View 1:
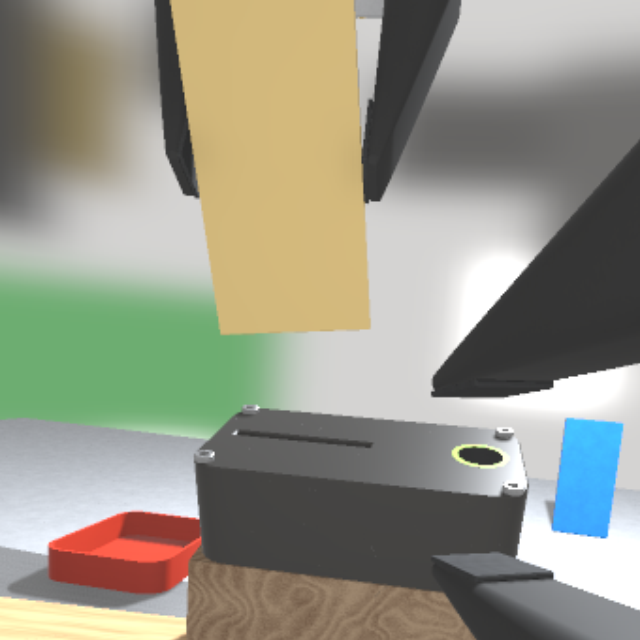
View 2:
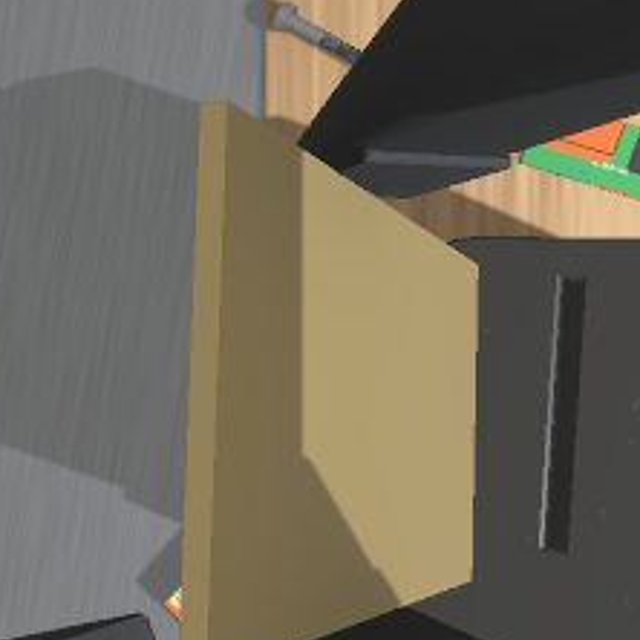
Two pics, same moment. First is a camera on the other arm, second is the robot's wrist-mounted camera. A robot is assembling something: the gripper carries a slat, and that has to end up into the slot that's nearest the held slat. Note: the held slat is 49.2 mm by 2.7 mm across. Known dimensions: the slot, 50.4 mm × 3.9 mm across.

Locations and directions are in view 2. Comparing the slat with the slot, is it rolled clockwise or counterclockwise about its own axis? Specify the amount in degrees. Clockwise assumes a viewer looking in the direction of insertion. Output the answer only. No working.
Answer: 4° counterclockwise
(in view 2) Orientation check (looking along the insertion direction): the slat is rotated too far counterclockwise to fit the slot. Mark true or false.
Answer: True
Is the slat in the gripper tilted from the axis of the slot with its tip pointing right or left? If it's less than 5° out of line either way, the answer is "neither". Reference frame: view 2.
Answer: neither
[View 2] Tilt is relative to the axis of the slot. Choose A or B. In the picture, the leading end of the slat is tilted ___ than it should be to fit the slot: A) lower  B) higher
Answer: A
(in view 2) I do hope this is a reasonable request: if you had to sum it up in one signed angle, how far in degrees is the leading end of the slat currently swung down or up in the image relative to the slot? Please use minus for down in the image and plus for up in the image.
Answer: -5°
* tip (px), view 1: (295, 331)
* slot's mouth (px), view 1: (302, 438)
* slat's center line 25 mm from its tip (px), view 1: (286, 250)
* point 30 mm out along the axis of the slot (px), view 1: (302, 358)
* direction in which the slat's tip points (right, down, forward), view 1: [0.06, 0.91, 0.40]
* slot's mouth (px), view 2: (562, 414)
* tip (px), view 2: (466, 420)
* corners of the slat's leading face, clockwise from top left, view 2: (461, 265), (478, 264), (472, 580), (454, 578)
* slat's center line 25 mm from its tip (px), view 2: (421, 414)
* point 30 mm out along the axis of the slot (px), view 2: (529, 423)
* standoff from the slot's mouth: 40.8 mm
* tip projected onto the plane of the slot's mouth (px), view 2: (520, 408)
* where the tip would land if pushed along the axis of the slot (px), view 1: (296, 446)
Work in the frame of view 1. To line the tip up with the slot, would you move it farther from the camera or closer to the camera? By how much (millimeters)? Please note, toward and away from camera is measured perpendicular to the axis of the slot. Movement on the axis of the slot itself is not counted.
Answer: 7.1 mm farther
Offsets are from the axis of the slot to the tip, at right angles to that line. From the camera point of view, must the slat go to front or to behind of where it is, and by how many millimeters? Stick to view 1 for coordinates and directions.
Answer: To behind, 7.1 mm
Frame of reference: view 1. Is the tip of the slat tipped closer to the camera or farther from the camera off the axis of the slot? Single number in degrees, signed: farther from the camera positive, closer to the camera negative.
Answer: -1
